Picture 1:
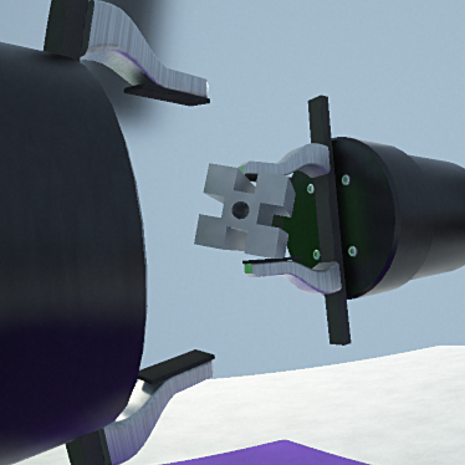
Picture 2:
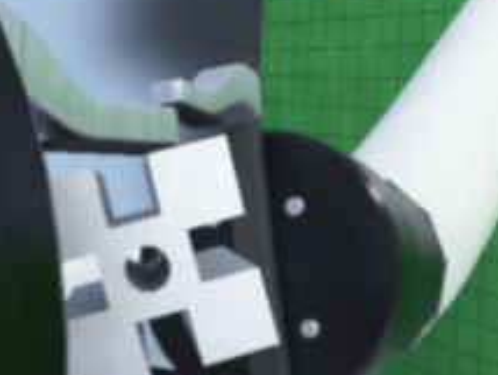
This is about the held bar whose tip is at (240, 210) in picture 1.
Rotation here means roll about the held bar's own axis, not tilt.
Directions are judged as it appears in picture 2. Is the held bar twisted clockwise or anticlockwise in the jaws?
Anticlockwise
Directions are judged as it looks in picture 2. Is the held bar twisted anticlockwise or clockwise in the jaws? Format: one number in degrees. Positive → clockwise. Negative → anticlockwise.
-14
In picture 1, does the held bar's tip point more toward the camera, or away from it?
Toward
